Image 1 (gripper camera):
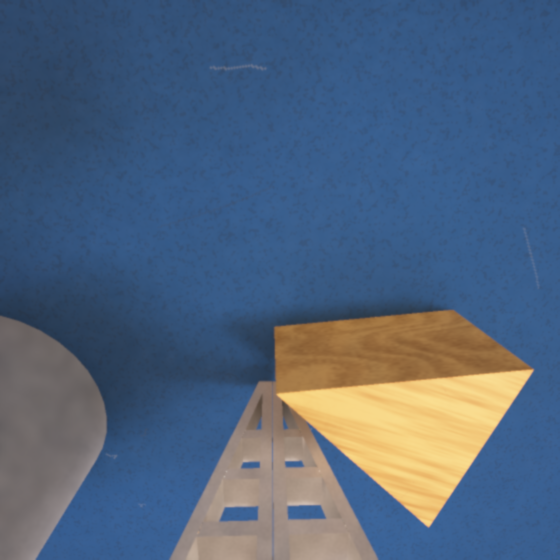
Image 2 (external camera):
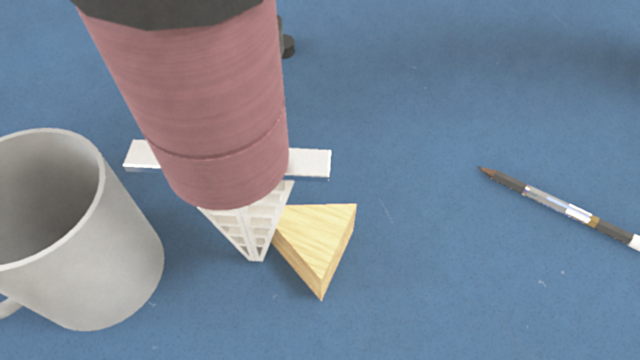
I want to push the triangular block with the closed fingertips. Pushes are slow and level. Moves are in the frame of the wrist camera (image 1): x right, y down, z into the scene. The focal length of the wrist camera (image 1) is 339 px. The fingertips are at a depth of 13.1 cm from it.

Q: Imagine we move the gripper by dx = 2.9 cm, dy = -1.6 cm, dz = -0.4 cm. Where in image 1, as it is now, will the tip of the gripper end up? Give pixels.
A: [348, 351]

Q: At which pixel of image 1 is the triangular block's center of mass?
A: [389, 390]

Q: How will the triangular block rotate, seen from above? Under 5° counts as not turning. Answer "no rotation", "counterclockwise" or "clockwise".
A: clockwise

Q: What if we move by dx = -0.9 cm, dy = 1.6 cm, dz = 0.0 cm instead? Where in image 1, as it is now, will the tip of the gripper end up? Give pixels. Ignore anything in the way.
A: [247, 433]
